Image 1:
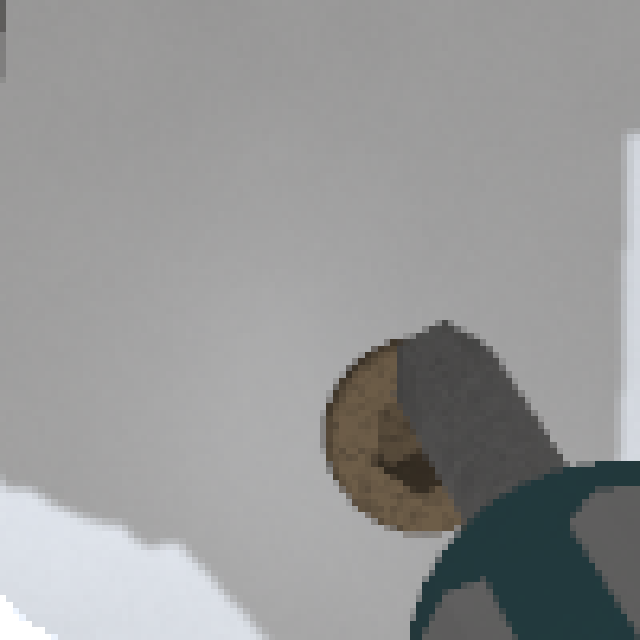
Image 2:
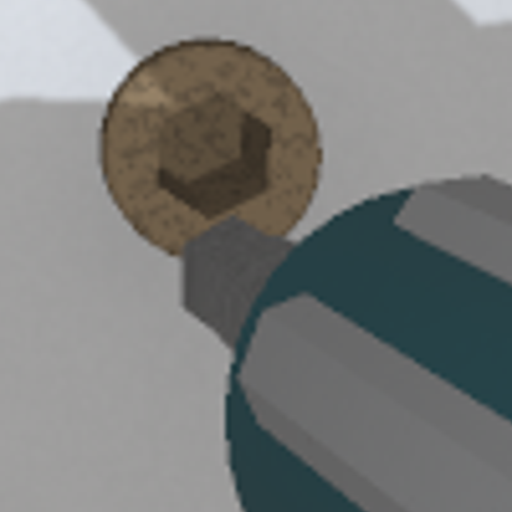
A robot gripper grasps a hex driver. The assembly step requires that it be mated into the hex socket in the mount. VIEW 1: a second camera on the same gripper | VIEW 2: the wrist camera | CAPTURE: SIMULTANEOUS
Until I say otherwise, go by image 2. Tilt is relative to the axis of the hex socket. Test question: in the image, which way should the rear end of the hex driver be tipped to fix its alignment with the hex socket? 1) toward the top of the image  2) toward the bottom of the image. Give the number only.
2

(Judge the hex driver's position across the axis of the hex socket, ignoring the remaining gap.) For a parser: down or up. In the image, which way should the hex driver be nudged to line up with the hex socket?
up

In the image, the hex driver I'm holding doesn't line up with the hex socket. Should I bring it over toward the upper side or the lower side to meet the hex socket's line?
upper

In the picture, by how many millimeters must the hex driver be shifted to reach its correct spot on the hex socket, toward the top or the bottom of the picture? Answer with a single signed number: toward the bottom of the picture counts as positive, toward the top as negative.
-6.8 mm

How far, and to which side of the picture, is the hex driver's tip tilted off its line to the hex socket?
3° to the left

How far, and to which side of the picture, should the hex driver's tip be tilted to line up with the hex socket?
3° to the right
